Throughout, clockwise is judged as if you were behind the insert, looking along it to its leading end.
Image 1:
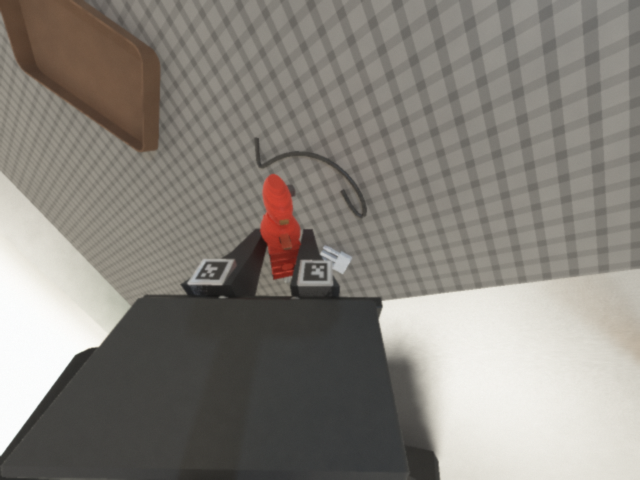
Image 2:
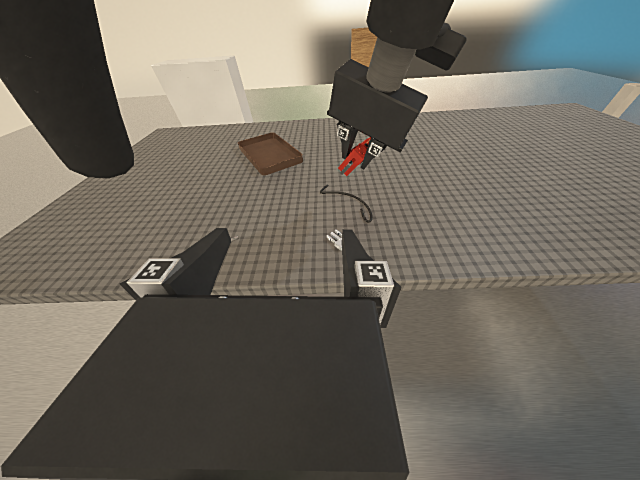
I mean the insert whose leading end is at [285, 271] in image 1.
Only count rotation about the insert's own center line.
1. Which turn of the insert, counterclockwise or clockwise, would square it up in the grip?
clockwise
